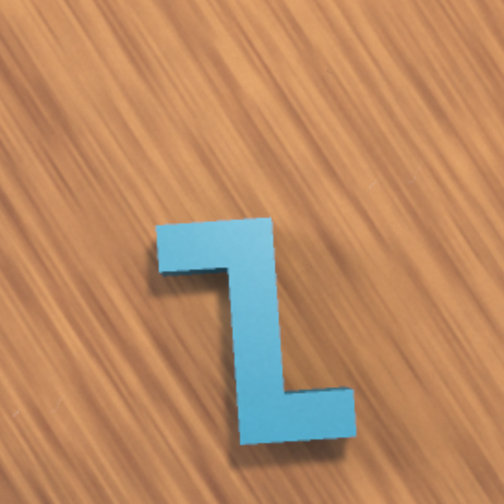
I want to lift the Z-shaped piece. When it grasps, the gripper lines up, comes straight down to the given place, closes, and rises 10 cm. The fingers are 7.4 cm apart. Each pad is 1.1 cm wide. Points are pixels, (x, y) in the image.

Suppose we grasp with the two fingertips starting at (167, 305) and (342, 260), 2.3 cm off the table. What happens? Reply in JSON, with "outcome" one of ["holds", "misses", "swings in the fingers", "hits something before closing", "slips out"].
{"outcome": "holds"}
